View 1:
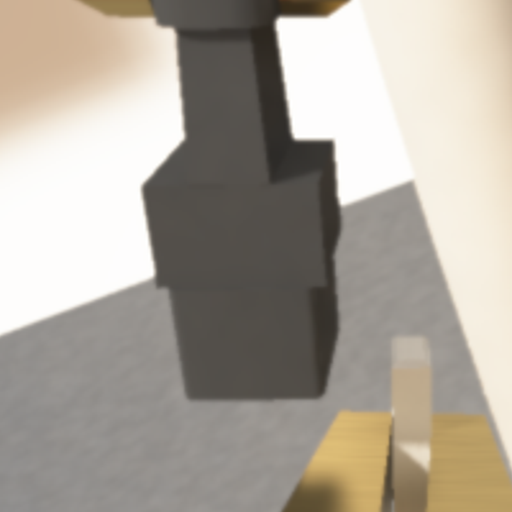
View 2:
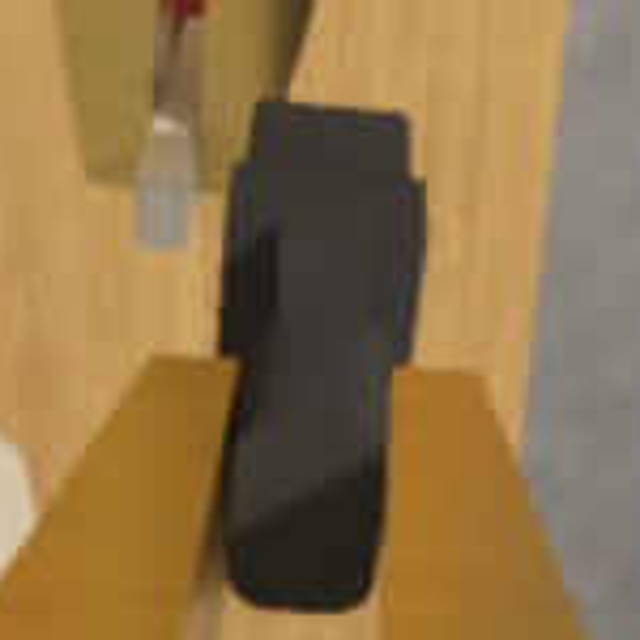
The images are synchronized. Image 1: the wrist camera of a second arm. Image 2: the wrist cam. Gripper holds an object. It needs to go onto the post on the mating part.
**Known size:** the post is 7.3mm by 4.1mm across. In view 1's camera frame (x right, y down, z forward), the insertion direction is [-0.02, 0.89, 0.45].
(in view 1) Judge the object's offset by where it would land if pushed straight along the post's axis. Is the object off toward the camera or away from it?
toward

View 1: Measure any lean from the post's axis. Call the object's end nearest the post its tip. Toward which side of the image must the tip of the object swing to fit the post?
Left

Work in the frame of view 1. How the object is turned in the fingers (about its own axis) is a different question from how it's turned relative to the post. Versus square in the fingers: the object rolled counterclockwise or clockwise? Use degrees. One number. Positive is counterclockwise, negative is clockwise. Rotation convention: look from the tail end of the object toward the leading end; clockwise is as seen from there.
-3

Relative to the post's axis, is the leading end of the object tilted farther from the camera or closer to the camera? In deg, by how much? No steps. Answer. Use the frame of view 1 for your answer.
1 degree farther

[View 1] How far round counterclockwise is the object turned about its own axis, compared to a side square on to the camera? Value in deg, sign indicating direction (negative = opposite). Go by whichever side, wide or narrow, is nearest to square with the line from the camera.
-12

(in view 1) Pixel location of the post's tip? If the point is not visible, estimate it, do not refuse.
(410, 347)

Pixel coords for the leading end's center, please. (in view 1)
(268, 362)

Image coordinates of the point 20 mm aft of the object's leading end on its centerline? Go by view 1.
(245, 169)

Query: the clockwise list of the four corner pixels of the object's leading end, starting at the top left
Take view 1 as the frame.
(218, 328), (340, 326), (324, 400), (183, 402)

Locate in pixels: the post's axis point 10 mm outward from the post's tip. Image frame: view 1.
(410, 259)

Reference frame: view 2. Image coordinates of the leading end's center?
(325, 190)

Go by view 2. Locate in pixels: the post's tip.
(159, 220)

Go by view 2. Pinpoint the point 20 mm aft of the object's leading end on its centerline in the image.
(318, 310)

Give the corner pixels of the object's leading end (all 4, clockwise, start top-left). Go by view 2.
(254, 96), (411, 111), (391, 279), (243, 266)

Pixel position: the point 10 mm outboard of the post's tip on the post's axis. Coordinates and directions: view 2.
(142, 279)

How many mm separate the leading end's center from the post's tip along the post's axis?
0.5 mm

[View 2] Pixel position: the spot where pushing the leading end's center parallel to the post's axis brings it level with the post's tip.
(325, 188)

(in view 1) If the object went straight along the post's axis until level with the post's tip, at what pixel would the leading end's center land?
(268, 366)

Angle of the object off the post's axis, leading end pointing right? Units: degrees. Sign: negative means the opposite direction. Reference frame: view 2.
-1

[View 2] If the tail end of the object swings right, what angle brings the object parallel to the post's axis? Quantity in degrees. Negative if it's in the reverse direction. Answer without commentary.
-1
